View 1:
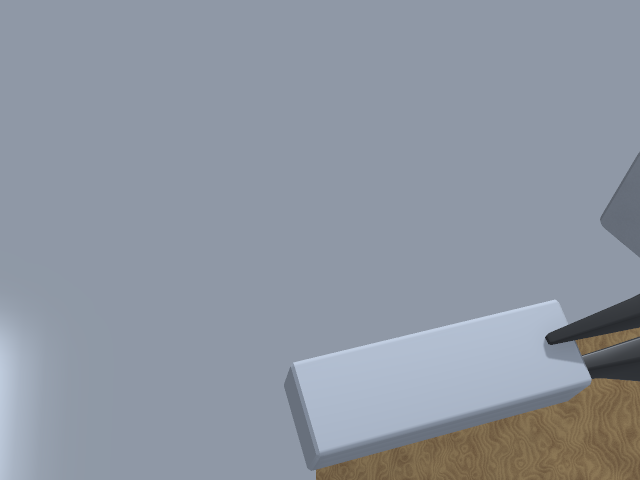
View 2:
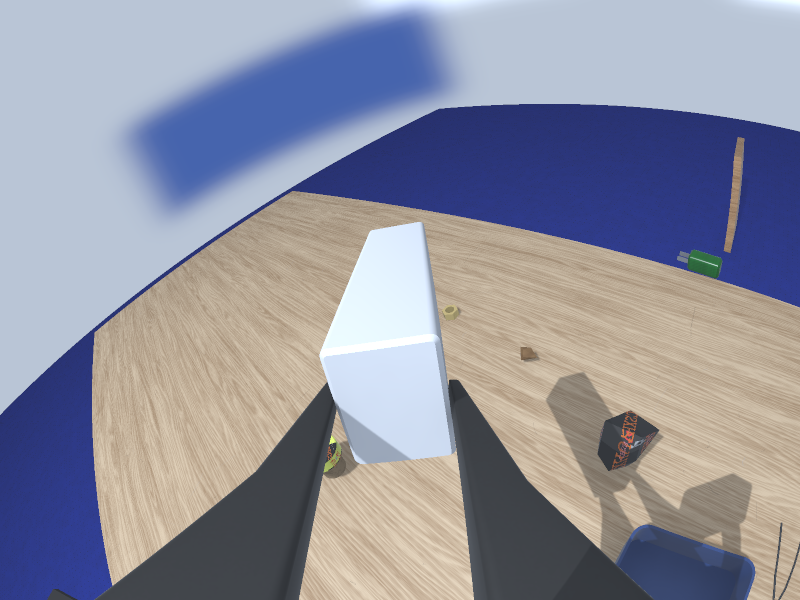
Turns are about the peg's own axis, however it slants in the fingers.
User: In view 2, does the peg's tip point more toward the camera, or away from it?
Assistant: Away

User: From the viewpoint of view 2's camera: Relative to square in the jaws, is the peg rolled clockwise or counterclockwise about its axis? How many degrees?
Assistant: Counterclockwise, 12 degrees
